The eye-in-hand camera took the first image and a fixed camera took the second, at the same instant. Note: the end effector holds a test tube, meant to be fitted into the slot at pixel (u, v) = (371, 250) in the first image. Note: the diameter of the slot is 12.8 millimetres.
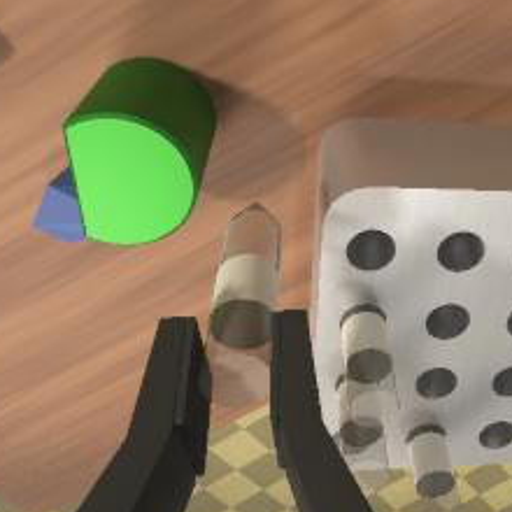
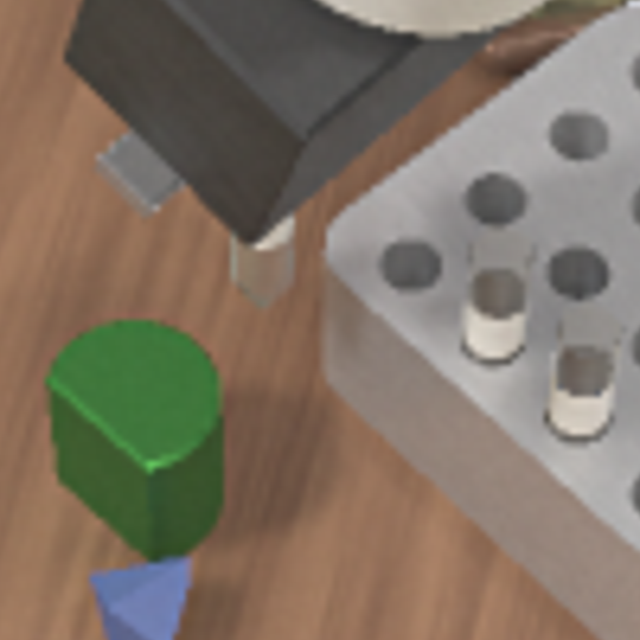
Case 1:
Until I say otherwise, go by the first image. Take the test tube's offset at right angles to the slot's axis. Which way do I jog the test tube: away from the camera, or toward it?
away

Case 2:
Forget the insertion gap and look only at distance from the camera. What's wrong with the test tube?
Too close to the camera.

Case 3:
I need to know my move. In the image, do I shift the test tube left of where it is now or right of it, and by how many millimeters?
Right of it, 27.2 mm

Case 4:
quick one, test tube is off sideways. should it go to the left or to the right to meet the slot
to the right

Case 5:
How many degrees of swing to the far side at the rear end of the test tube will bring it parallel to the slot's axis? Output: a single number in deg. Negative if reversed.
0

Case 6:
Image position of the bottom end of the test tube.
[256, 208]

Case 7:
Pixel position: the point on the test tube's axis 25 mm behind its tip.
[249, 271]

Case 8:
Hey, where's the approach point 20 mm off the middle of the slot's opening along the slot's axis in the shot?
[379, 301]

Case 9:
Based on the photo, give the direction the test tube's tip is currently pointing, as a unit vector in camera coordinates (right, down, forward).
[-0.14, -0.49, 0.86]

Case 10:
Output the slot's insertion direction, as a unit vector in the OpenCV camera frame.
[-0.14, -0.49, 0.86]

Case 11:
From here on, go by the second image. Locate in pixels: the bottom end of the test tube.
[262, 302]

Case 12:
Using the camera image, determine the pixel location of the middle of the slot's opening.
[410, 265]

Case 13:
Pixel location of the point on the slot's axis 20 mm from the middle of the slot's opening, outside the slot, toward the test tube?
[414, 207]

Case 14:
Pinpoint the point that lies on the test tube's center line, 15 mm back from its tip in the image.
[261, 259]

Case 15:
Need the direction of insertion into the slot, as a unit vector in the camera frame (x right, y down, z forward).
[-0.03, 0.48, 0.88]

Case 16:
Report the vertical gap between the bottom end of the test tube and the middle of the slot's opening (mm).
1.2 mm

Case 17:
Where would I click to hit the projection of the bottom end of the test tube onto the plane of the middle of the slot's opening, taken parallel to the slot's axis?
[262, 306]

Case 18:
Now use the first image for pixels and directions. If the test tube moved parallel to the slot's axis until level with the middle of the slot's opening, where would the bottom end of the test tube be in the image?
[256, 205]
